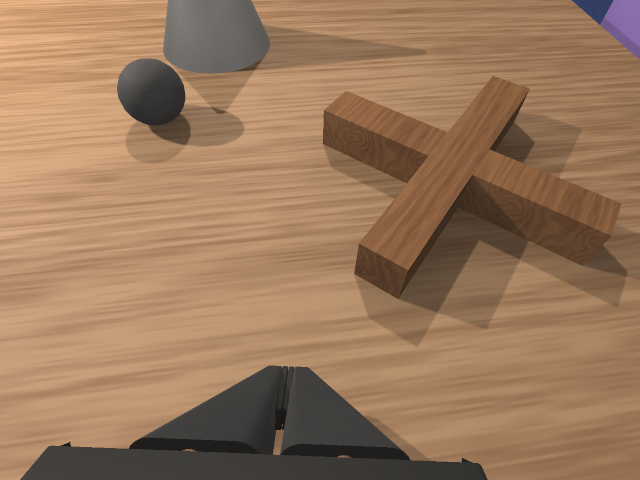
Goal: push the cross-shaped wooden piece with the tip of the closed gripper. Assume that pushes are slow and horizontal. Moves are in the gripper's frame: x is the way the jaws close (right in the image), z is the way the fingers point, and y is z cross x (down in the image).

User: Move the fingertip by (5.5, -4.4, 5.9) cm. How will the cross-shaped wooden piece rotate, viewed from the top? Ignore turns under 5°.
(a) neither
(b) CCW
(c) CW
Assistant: a
